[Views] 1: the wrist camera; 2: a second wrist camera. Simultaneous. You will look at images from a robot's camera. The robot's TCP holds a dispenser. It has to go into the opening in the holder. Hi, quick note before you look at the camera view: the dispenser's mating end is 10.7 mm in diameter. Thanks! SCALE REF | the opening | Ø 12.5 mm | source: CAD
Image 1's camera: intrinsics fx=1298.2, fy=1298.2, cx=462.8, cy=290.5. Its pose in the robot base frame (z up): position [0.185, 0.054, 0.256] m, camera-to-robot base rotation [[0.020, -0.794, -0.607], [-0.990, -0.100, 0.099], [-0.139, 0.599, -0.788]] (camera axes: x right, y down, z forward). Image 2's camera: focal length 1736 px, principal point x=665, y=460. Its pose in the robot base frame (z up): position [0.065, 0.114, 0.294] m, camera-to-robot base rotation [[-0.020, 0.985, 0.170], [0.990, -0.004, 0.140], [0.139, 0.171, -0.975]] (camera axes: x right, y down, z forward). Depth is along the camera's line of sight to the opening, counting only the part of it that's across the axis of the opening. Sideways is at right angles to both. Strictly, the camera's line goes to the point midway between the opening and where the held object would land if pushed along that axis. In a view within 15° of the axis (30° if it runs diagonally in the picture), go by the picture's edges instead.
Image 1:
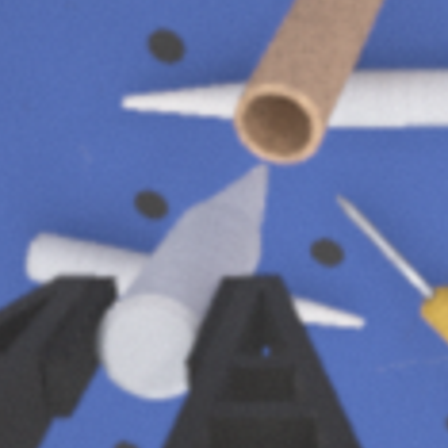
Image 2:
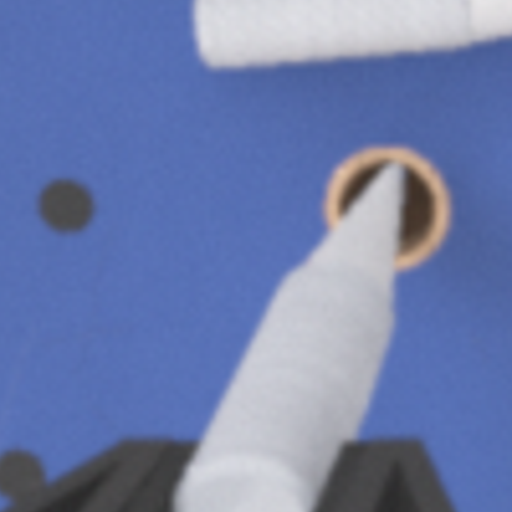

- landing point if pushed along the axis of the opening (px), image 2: x=396, y=170
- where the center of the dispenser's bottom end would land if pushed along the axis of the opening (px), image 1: x=273, y=149
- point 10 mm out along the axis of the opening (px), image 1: x=262, y=155
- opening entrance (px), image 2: x=387, y=209
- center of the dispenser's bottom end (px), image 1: x=262, y=171
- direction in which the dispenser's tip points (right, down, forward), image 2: [0.01, -0.48, 0.88]
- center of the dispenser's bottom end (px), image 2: x=395, y=170
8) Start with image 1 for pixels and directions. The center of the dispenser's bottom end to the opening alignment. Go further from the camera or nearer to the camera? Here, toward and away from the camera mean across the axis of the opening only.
nearer
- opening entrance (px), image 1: x=277, y=125
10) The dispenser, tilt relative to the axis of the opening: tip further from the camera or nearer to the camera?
further
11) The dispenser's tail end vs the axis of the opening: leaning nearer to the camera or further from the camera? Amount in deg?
21° nearer
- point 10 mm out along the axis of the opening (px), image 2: x=386, y=211
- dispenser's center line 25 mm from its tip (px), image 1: x=239, y=208
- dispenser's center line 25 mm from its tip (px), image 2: x=363, y=247
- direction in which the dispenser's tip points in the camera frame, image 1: [-0.01, -0.32, 0.95]
